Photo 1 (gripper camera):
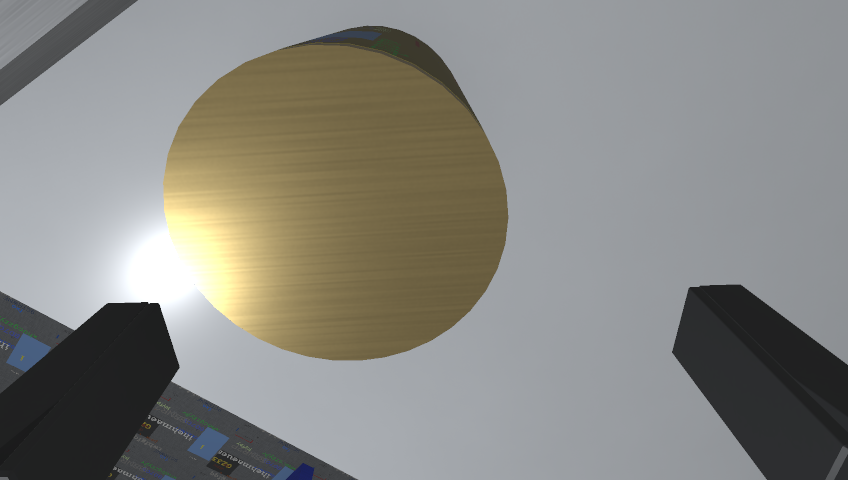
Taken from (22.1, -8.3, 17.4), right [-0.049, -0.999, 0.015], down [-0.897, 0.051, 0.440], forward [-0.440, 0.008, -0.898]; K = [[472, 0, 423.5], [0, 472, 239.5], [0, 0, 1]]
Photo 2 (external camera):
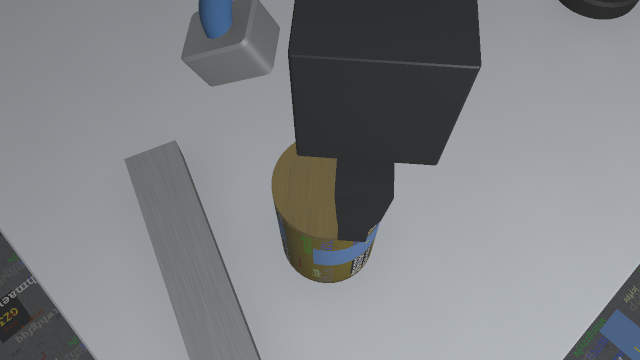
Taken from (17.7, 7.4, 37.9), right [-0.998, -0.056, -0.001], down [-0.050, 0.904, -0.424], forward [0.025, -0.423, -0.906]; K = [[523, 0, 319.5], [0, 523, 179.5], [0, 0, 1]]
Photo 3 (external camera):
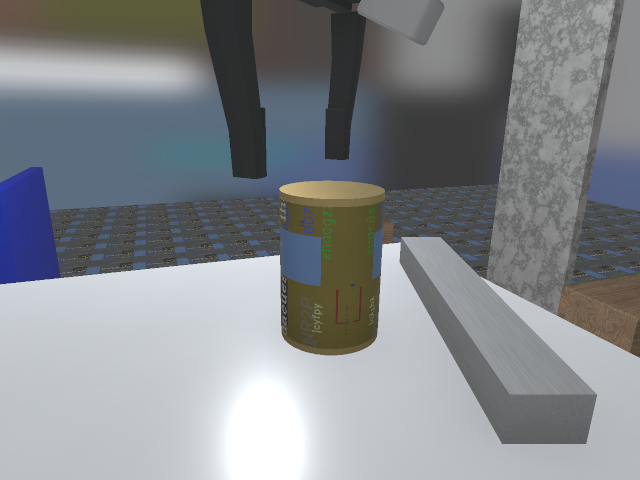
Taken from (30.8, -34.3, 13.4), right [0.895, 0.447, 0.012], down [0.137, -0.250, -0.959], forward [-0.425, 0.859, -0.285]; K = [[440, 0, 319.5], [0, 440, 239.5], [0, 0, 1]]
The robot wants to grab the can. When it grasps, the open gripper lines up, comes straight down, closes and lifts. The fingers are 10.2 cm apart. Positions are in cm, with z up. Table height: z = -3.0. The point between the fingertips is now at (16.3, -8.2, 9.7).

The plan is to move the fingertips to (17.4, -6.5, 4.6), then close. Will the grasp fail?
No

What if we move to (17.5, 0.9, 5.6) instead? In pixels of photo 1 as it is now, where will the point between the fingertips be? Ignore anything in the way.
(81, 216)

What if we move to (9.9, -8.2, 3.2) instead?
(430, 361)

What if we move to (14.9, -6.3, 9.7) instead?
(339, 388)

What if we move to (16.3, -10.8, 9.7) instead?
(556, 321)

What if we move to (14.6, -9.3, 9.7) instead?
(481, 389)

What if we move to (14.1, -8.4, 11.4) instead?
(440, 478)

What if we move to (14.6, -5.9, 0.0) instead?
(366, 219)
